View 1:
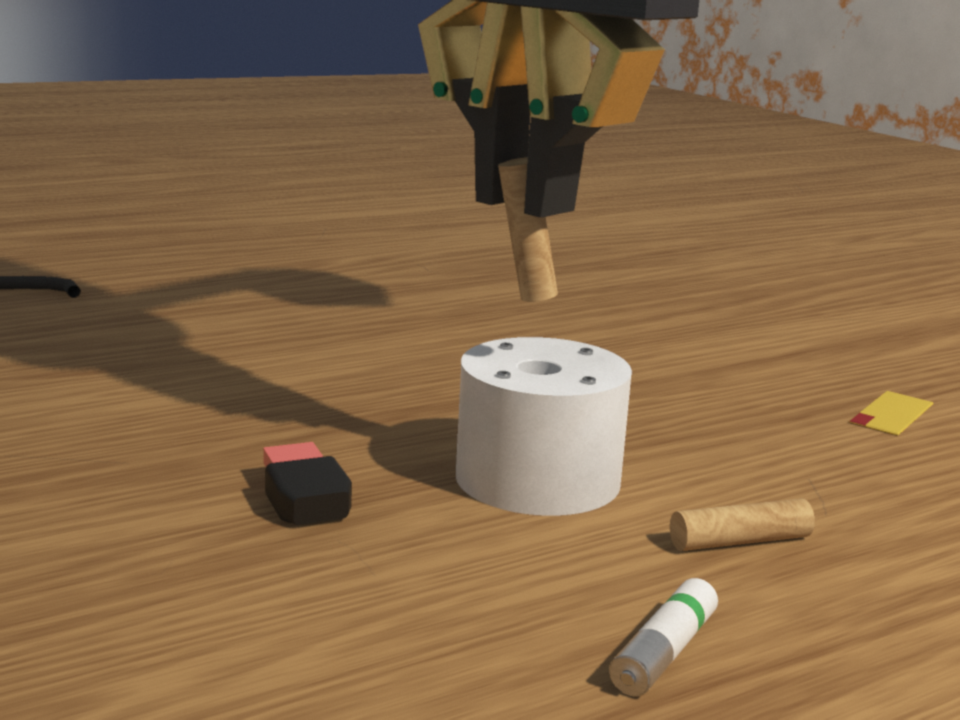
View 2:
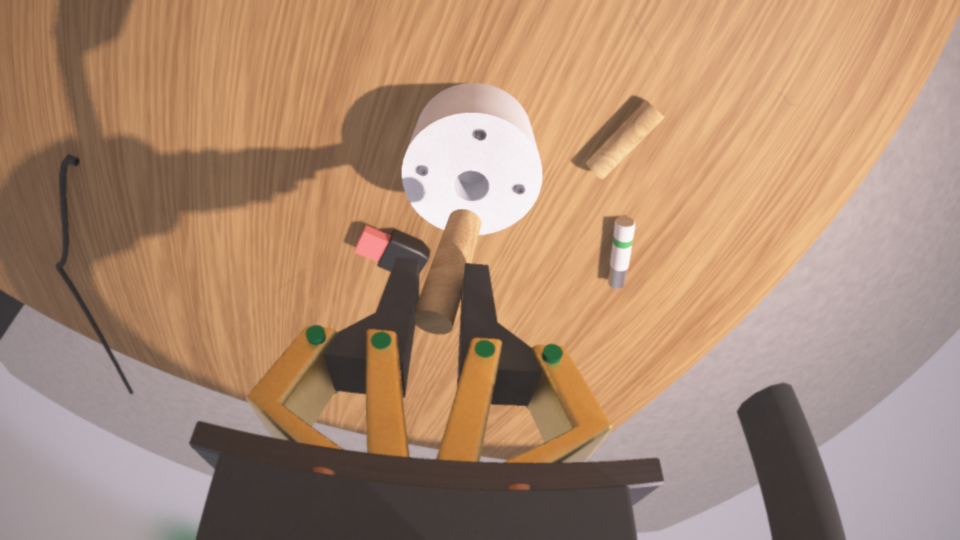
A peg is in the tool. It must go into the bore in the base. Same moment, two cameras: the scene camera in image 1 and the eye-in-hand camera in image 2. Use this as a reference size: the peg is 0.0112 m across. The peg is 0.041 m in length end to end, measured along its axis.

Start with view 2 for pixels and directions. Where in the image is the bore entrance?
(470, 186)
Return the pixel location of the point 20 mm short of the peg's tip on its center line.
(450, 265)
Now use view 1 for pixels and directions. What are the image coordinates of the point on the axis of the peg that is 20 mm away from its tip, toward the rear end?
(528, 231)
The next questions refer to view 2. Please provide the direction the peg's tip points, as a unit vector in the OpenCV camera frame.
[0.19, -0.74, 0.65]
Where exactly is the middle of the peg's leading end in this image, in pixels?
(464, 221)
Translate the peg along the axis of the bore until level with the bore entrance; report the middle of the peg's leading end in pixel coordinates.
(466, 187)
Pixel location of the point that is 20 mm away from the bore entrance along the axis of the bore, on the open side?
(469, 216)
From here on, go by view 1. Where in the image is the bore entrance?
(539, 366)
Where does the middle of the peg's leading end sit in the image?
(539, 295)
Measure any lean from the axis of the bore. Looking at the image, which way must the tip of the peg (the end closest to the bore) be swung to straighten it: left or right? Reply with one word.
left
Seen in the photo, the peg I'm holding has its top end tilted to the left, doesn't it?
Yes
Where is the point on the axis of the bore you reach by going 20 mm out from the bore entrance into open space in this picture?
(543, 304)
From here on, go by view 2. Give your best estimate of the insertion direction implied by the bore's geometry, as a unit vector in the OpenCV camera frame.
[0.00, -0.67, 0.75]
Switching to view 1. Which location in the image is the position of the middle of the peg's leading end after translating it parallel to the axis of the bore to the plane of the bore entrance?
(534, 366)
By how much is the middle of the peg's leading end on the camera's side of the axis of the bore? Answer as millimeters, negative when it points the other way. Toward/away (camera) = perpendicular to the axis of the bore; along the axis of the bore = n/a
-0.5
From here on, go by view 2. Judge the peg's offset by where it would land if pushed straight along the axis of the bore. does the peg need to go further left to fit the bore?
no
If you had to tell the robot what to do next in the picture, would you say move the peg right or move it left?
I'd say move it right.
